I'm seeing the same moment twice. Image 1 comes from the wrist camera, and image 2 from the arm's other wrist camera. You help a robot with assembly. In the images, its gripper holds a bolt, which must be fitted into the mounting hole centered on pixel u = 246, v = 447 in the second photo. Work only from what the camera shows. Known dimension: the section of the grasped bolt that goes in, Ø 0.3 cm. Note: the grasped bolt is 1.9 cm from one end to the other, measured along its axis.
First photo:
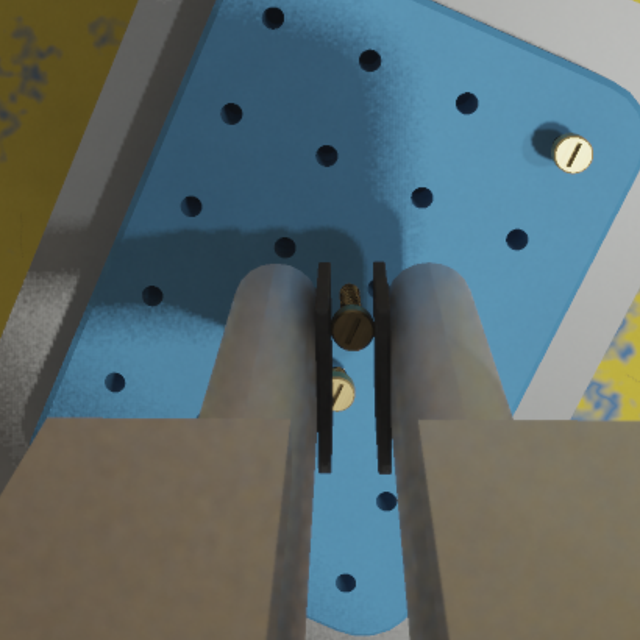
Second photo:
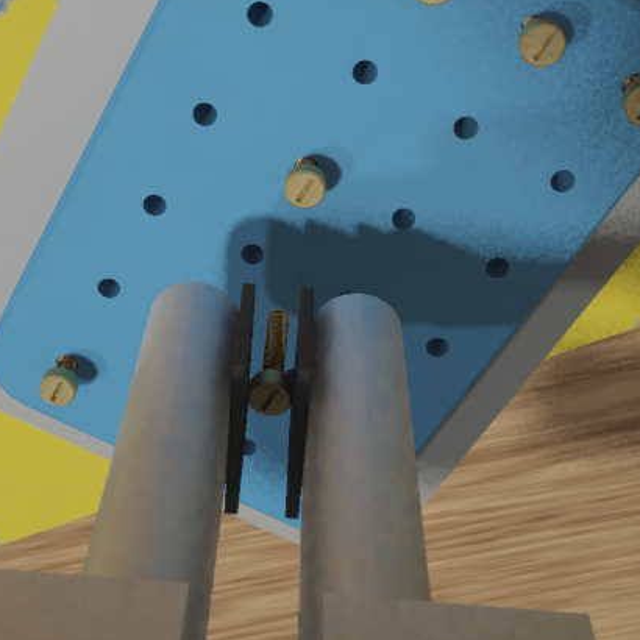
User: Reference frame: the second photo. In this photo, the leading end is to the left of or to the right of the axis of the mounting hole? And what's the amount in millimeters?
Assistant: 2.9 mm right

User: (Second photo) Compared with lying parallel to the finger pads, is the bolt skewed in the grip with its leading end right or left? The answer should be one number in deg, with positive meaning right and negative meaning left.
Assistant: 1

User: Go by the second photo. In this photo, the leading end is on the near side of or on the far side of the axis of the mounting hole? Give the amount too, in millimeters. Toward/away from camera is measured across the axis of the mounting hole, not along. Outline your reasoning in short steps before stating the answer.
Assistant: Leading end at (278, 317), mounting hole at (246, 447)
Gap along the axis ≈ 12.0 mm
Pushed straight in, it lands at (282, 275)
Its miss has a component of 174.8 px to the near side
Scale that way ≈ 5.29 px/mm
Offset = 174.8 / 5.29 = 33.0 mm
=> 33.0 mm to the near side

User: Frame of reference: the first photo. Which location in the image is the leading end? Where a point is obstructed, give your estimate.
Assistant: (349, 292)

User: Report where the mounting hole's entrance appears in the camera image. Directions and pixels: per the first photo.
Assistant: (370, 60)

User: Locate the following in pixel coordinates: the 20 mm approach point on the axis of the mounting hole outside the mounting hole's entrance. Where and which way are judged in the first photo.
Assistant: (374, 75)

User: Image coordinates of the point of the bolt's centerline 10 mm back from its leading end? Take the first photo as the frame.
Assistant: (351, 311)

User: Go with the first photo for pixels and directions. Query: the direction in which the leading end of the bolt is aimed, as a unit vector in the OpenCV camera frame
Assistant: [0.06, -0.15, 0.99]

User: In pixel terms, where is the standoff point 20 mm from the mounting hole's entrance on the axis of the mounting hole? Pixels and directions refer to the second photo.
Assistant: (237, 530)

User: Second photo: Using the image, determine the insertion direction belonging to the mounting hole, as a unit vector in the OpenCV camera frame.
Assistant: [0.06, -0.51, 0.86]

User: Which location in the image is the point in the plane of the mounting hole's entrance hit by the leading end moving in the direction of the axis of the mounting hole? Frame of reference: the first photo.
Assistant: (348, 270)

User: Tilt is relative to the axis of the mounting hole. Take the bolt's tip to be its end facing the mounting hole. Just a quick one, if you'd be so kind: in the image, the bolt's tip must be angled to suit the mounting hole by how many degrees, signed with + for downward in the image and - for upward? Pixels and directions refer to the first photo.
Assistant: -2°

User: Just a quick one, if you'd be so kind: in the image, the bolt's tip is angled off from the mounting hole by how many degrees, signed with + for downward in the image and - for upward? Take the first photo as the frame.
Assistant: +2°
